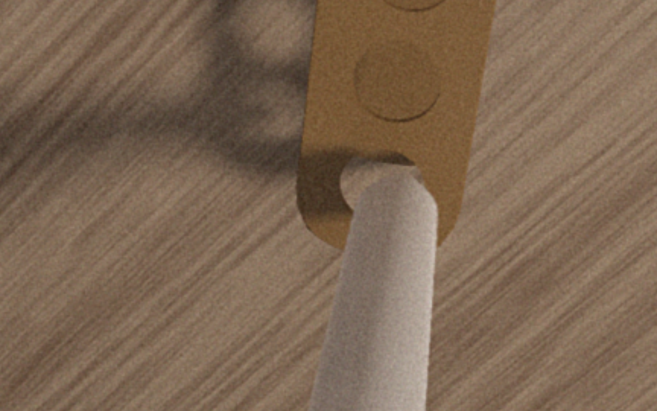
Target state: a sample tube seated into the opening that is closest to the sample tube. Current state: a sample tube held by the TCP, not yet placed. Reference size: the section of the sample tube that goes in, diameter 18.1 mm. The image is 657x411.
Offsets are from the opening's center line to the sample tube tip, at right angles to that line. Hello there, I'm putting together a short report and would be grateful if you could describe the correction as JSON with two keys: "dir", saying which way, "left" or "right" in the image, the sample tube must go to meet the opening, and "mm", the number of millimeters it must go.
{"dir": "left", "mm": 4.0}

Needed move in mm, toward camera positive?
-4.3 mm

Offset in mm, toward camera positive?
4.3 mm
